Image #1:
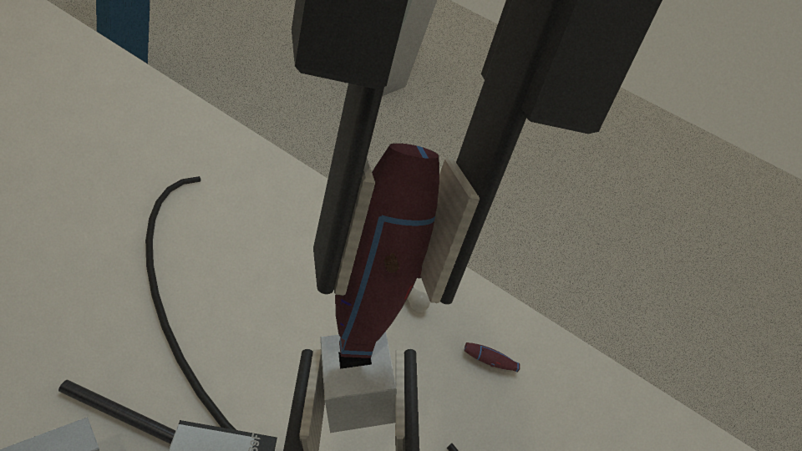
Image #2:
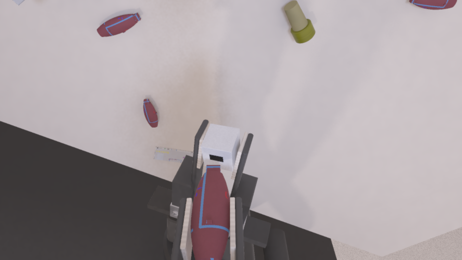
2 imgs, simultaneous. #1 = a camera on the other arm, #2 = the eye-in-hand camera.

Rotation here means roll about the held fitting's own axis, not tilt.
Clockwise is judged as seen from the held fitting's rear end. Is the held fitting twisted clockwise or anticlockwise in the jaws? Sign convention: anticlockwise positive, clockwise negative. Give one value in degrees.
0
